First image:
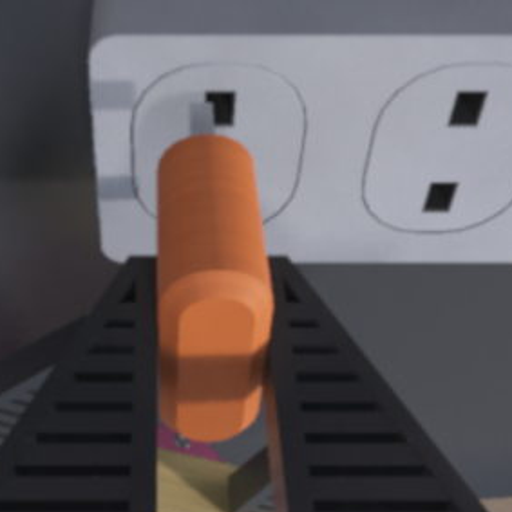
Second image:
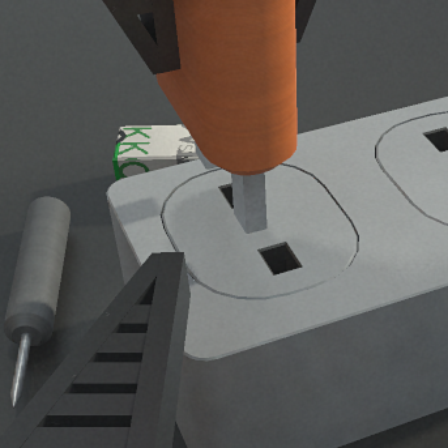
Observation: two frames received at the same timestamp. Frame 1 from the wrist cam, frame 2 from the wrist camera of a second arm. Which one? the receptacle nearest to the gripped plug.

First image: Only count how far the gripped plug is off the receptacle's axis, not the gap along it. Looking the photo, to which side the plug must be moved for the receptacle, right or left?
Right

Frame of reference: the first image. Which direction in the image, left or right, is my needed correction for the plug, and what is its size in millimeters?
Right, 4 mm

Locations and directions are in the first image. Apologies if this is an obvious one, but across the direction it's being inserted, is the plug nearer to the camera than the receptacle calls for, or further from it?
nearer

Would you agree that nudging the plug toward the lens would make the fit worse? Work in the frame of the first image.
Yes

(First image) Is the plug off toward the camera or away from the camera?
toward the camera
